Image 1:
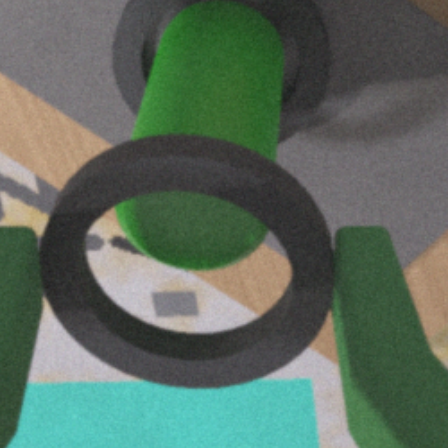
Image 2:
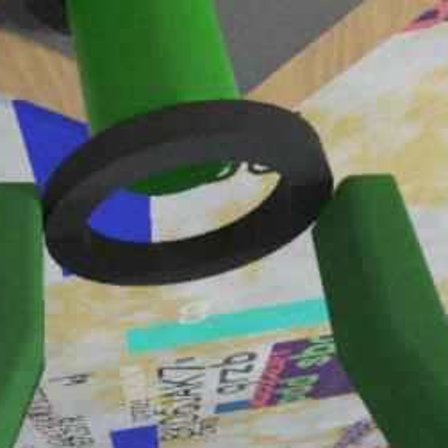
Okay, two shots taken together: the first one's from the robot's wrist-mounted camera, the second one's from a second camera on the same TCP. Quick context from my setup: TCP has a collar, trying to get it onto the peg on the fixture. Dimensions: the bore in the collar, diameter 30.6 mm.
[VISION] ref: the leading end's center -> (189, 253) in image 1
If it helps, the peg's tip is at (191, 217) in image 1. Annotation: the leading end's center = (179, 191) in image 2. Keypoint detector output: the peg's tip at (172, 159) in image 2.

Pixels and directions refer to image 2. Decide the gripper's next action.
It's lined up and straight, so guide it straight on.
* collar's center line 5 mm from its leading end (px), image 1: (184, 276)
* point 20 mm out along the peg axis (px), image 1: (172, 313)
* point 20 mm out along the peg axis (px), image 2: (199, 273)
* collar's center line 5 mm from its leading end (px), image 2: (185, 219)
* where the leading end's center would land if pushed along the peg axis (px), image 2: (170, 155)
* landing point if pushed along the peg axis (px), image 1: (194, 224)
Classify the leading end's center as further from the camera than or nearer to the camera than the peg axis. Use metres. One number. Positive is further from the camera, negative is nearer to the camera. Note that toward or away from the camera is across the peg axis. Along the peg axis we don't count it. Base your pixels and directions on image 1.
0.0011
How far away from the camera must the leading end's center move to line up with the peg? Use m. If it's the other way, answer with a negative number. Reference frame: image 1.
-0.0011
